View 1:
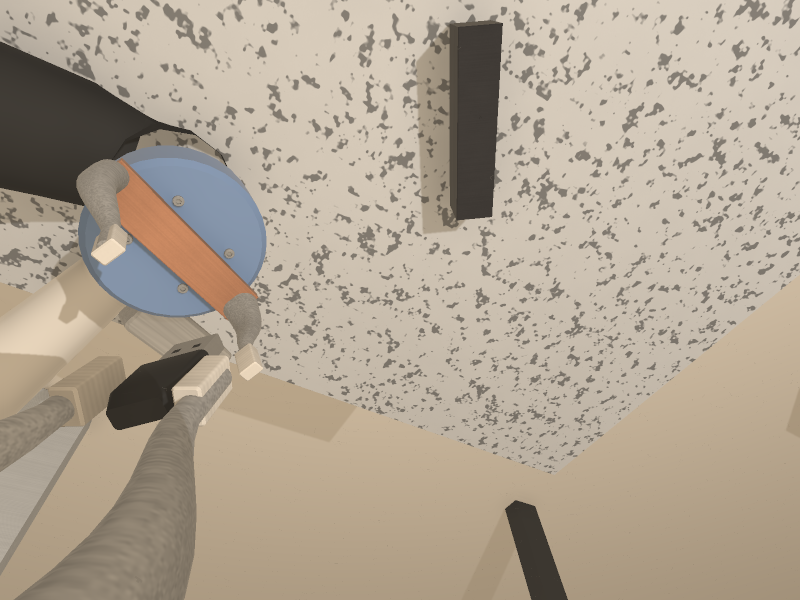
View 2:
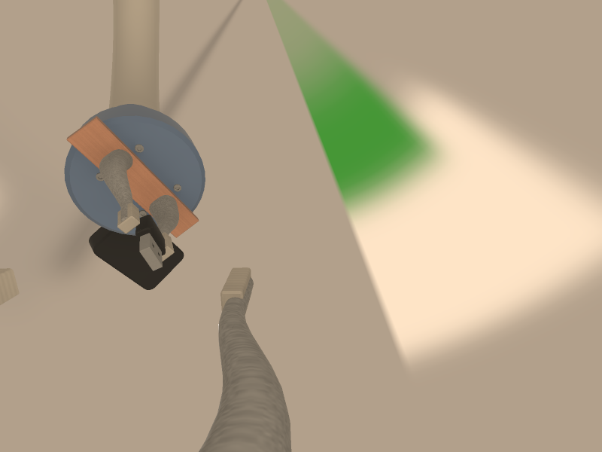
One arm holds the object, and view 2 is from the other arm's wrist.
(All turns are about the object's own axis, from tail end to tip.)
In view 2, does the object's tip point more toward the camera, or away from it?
toward
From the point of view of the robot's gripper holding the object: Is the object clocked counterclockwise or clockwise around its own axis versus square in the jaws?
counterclockwise
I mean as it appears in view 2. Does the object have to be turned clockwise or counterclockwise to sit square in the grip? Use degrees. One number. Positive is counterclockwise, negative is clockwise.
15
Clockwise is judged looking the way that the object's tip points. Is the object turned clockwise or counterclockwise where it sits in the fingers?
counterclockwise
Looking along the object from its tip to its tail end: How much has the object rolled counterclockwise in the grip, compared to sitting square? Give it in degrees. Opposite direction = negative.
-15
